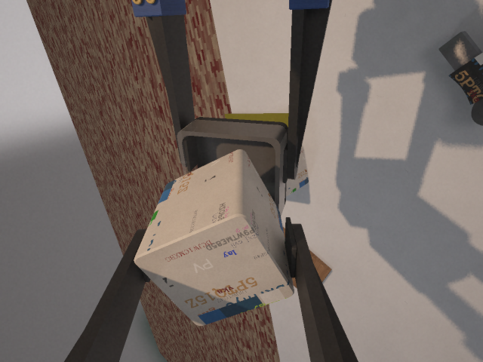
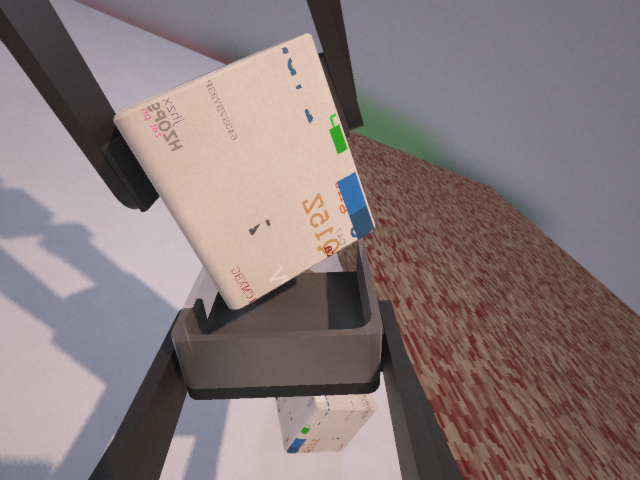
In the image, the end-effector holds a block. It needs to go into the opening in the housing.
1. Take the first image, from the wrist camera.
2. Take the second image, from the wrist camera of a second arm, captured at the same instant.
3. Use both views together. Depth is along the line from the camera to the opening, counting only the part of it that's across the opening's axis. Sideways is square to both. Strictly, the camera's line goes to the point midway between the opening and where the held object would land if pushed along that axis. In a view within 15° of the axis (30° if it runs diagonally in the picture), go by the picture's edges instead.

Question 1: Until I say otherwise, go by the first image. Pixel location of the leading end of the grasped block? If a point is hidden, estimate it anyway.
(224, 200)
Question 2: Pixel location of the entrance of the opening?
(229, 181)
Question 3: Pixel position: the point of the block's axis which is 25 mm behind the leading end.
(222, 226)
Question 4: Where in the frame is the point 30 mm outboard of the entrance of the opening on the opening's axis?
(210, 209)
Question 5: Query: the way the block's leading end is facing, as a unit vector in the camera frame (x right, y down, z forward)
[0.00, -0.51, 0.86]
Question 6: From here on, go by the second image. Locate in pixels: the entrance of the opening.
(283, 276)
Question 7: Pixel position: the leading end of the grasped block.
(282, 242)
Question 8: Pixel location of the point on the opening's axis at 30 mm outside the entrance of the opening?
(275, 200)
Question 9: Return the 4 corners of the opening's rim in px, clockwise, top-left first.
(220, 240), (356, 235), (374, 328), (178, 335)
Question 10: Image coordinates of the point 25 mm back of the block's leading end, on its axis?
(253, 182)
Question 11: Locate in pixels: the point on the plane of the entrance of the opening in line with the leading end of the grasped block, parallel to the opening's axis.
(284, 265)
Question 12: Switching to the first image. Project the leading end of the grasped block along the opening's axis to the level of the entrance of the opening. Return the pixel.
(230, 191)
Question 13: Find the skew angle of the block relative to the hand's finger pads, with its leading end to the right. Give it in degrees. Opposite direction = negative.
0
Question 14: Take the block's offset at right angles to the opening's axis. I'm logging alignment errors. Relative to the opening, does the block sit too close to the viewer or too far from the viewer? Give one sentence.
It sits too far from the viewer.
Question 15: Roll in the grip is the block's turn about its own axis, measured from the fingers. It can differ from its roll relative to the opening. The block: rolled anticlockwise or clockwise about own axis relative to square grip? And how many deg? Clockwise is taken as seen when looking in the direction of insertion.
Anticlockwise, 25 degrees
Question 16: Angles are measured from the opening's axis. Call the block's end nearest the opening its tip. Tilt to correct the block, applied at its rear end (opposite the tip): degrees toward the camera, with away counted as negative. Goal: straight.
-10°
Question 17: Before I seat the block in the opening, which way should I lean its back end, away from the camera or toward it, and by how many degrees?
Away from the camera, by 10 degrees.
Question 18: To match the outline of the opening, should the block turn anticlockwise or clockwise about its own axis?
Clockwise
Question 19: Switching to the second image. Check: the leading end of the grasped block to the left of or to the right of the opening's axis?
Right
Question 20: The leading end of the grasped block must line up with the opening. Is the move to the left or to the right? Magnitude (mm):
Left, 1 mm
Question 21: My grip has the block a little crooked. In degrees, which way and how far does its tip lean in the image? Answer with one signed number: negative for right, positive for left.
-18°
